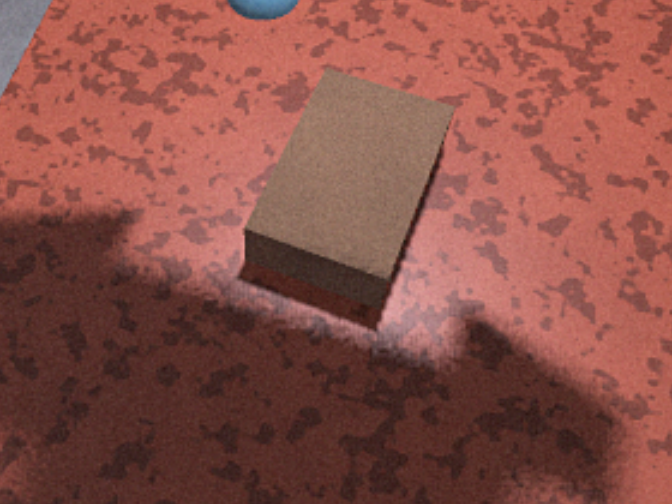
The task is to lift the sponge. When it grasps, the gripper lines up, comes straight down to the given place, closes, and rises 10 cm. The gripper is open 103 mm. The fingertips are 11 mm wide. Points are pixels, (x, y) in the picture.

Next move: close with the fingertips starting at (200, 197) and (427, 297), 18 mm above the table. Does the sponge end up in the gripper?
Yes.
